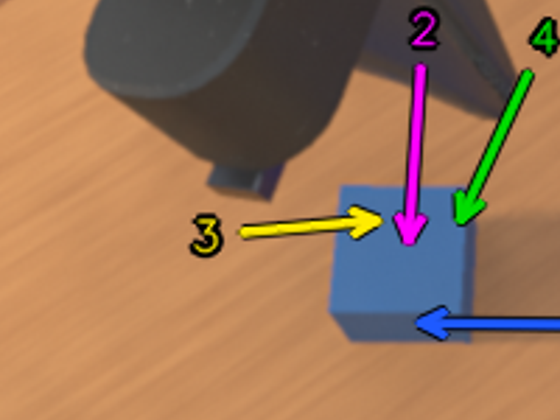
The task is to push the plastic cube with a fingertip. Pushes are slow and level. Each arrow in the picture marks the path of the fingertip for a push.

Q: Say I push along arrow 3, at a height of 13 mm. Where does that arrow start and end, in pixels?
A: From (243, 232) to (376, 220)

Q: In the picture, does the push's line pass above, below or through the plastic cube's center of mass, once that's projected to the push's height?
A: Above it

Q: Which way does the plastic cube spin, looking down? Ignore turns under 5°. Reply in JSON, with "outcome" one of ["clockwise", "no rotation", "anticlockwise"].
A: {"outcome": "clockwise"}
